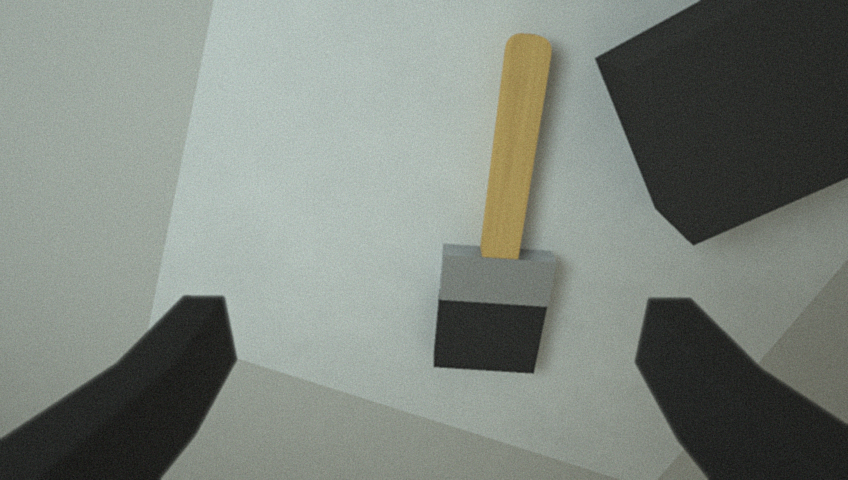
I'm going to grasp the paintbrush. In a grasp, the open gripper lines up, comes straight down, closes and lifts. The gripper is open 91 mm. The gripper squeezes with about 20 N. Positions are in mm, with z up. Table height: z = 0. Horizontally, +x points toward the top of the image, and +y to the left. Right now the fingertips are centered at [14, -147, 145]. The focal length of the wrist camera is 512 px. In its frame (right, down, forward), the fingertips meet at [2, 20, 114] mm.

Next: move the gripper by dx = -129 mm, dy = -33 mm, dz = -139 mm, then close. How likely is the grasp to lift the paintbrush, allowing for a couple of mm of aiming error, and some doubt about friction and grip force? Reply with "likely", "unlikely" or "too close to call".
too close to call
